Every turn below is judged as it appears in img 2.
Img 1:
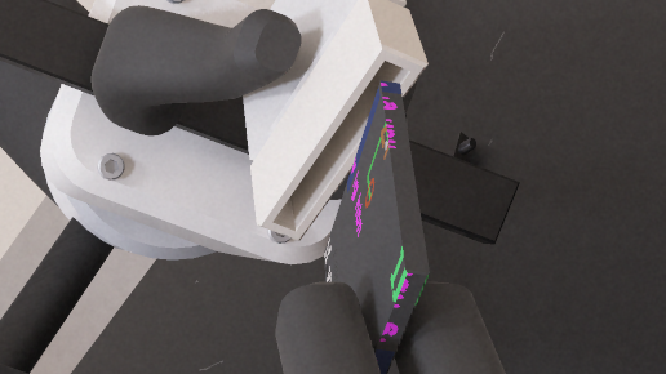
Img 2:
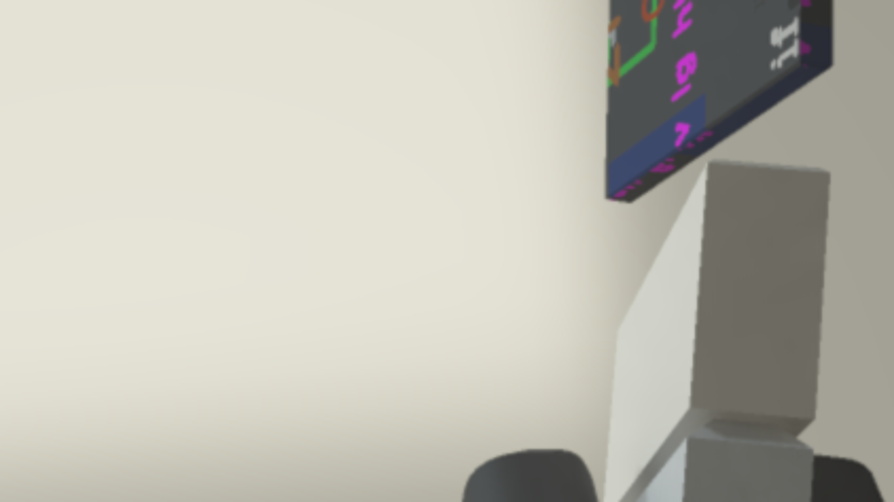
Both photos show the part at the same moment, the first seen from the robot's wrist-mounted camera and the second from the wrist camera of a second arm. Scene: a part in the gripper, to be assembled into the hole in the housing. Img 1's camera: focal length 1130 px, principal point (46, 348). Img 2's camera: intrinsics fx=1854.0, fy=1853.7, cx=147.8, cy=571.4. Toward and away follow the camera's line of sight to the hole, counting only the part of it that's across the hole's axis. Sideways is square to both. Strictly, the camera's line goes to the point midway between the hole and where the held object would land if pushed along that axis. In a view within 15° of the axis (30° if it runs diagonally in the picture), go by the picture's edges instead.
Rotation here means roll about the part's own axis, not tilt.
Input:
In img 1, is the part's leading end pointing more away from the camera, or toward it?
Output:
Away

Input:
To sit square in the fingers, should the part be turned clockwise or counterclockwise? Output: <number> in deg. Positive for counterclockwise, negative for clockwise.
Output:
-5

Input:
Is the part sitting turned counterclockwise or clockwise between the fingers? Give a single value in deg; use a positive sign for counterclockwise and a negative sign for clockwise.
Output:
5
